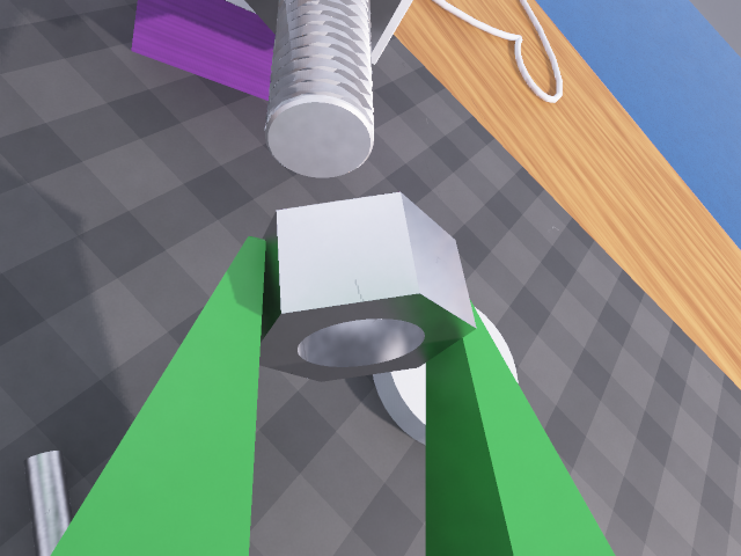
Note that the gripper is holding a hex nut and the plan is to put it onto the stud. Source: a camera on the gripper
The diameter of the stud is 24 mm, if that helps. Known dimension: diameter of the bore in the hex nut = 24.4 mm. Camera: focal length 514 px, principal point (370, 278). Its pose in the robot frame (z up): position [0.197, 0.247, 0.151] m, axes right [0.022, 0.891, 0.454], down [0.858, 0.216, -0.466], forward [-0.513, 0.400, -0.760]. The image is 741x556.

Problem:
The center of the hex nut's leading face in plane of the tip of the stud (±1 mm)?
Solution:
no

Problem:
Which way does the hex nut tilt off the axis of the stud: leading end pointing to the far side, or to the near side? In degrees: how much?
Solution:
2° to the near side

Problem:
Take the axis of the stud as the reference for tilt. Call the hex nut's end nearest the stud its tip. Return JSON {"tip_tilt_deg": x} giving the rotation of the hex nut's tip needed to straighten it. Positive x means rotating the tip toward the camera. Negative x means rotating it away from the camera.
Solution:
{"tip_tilt_deg": -2}
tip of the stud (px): (319, 143)
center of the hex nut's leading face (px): (350, 254)
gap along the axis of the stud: 21.3 mm

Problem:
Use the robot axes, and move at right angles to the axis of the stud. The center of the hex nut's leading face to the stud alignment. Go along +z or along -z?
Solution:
+z

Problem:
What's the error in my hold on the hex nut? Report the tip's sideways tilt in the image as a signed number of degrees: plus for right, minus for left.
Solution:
-6°

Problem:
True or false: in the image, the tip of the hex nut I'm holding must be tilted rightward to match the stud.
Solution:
True

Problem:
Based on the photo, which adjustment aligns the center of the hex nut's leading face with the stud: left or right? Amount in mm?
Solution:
6.9 mm left

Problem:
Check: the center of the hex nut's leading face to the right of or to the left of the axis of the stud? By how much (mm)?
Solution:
6.9 mm right

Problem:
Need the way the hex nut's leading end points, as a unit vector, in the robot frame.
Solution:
[-0.99, -0.11, 0.00]
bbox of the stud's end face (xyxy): [268, 102, 370, 177]

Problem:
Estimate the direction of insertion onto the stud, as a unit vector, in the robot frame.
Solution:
[-1.00, 0.00, 0.00]

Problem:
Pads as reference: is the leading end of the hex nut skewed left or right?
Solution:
left
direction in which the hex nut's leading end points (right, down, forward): [-0.12, -0.88, 0.47]
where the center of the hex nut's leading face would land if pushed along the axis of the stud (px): (350, 177)

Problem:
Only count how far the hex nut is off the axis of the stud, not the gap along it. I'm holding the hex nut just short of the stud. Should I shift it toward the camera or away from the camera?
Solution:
I should shift it toward the camera.

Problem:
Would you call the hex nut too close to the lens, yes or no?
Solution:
No
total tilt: 6°
